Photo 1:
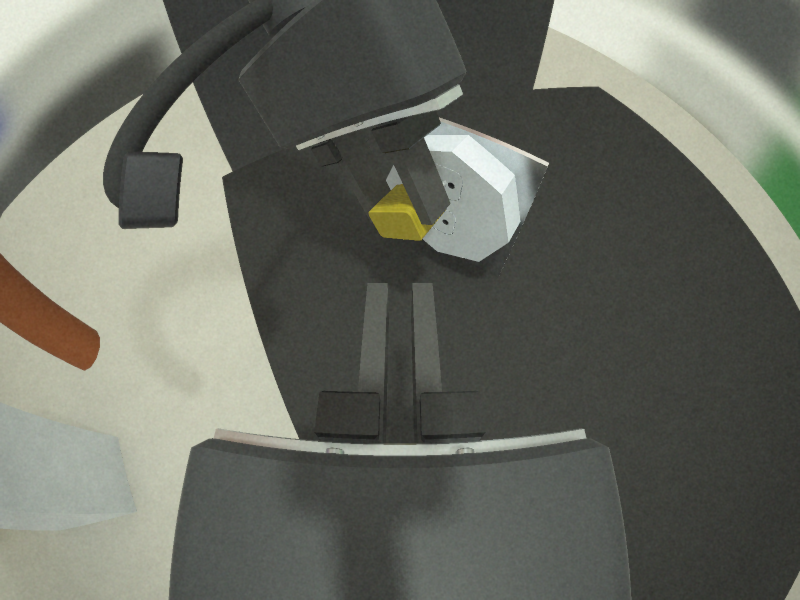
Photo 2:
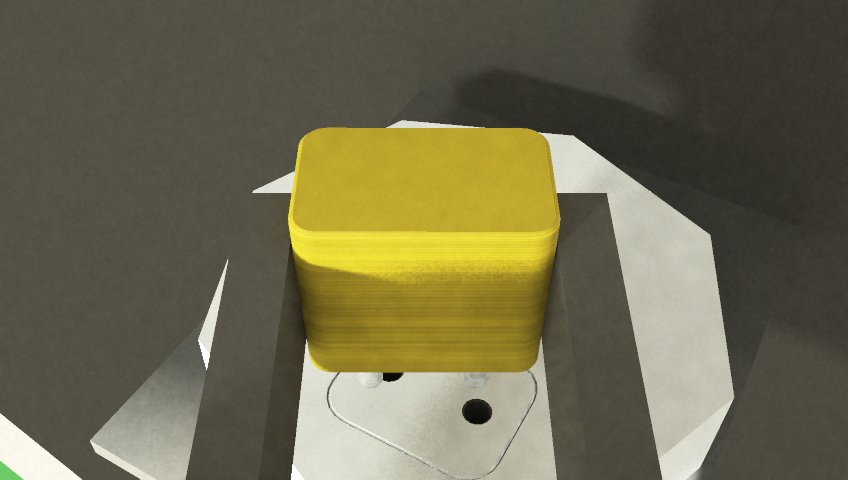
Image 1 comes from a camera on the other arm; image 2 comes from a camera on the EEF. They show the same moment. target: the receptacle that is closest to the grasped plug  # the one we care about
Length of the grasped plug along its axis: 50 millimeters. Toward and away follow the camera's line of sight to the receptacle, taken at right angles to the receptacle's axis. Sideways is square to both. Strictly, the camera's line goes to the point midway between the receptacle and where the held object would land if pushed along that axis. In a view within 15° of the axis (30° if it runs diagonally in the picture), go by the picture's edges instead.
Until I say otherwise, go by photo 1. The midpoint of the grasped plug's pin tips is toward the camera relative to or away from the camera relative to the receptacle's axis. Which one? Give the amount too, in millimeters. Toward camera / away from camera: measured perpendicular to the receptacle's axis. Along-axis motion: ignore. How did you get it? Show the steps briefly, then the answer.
Photo 1: tip at x=434, y=182, receptacle at x=439, y=180
Photo 2: tip at x=423, y=379, receptacle at x=432, y=390
Let g be the gap along the axis, d the offset away from photo 1's camera, and s the offset to the right in photo 1
s ≈ -2.0 mm
In photo 1 it looks 3.8 mm out along the axis: 0.73 g + 0.69 d = 3.8
In photo 2 it looks -1.8 mm across the axis (right is positive): 0.8 d - 0.6 s = -1.8
Solving: g = 8.8 mm, d = -3.8 mm
So: toward, 3.8 mm
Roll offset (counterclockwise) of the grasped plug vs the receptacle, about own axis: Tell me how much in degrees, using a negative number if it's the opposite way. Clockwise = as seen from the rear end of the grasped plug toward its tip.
29
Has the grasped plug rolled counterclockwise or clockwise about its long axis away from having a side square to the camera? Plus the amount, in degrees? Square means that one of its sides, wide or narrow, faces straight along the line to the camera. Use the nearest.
clockwise, 34°
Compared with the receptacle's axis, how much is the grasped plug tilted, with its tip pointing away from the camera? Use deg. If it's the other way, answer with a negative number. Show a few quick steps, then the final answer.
If it were straight, the grasped plug would be seen about 48° from end-on
It's seen about 46° from end-on
Its rear end leans 48 - 46 = 2° toward the camera, so its tip points away from the camera
So: 2
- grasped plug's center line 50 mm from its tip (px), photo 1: x=393, y=225
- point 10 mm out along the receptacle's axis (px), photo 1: x=432, y=187
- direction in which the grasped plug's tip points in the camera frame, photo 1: [0.55, -0.73, 0.39]
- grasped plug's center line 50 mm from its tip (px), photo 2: x=424, y=177
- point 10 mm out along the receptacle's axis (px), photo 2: x=434, y=359
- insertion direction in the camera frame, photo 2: [-0.02, 0.69, 0.72]
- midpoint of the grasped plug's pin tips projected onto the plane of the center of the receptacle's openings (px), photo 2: x=422, y=406
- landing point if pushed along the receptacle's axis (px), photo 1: x=440, y=176
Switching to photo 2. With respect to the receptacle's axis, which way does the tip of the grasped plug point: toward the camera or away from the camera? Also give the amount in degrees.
away, 1°
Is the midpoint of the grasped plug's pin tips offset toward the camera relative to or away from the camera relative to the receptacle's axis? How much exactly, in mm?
toward, 3.7 mm
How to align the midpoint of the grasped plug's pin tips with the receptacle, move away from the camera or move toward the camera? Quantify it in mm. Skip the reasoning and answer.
away, 3.7 mm
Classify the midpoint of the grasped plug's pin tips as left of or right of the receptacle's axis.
left
